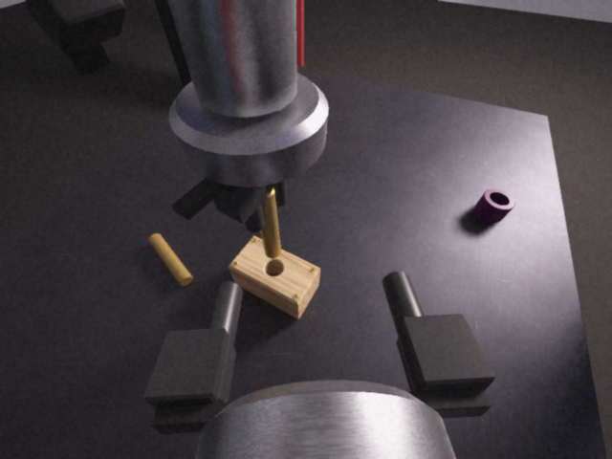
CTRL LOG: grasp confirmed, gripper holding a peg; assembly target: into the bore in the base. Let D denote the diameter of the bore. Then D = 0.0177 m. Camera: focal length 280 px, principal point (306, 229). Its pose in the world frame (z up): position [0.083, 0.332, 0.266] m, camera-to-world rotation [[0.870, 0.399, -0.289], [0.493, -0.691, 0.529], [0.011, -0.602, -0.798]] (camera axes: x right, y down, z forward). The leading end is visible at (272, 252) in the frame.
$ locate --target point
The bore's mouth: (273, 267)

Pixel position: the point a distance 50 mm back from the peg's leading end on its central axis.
(267, 213)

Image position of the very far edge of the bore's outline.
(272, 259)

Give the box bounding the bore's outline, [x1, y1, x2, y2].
[264, 259, 283, 276]

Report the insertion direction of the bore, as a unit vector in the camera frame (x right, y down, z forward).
[-0.01, 0.60, 0.80]

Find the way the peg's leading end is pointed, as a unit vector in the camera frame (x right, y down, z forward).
[-0.01, 0.60, 0.80]

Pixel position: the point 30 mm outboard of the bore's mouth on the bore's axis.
(270, 250)

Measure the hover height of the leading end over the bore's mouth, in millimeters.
29 mm

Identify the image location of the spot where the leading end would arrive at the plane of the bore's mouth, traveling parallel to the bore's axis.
(275, 269)

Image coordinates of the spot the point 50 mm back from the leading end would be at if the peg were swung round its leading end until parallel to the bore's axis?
(267, 213)

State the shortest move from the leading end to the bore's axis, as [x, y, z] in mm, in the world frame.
[-2.2, 0.4, 0.0]

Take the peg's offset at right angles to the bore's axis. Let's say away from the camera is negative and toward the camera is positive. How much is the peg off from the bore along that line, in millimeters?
+2 mm

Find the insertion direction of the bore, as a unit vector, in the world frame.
[0.00, 0.00, -1.00]

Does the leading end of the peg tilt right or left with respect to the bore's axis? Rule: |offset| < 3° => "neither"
neither
